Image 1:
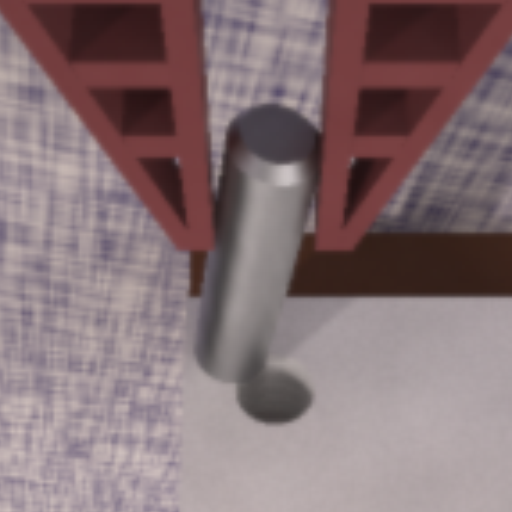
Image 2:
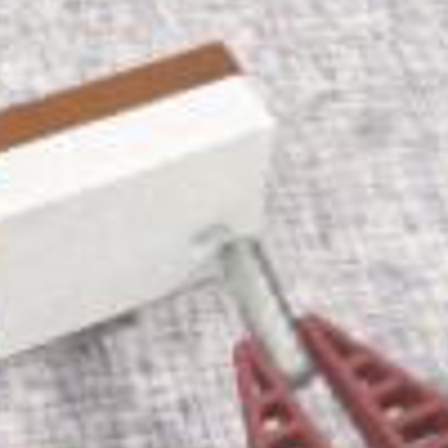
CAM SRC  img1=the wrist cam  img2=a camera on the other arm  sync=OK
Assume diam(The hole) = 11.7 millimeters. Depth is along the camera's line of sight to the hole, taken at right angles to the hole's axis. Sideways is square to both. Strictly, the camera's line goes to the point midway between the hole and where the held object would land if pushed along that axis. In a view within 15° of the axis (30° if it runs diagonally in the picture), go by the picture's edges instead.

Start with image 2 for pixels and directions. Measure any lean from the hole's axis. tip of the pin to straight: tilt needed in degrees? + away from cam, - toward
-4.5°
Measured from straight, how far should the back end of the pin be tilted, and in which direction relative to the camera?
4.5°, away from the camera
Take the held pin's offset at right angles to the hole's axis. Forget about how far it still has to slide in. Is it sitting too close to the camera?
No
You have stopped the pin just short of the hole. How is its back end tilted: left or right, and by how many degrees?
Left, 7.9°
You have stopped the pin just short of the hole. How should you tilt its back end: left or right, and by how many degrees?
Right, 7.9°
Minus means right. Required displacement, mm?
4 mm
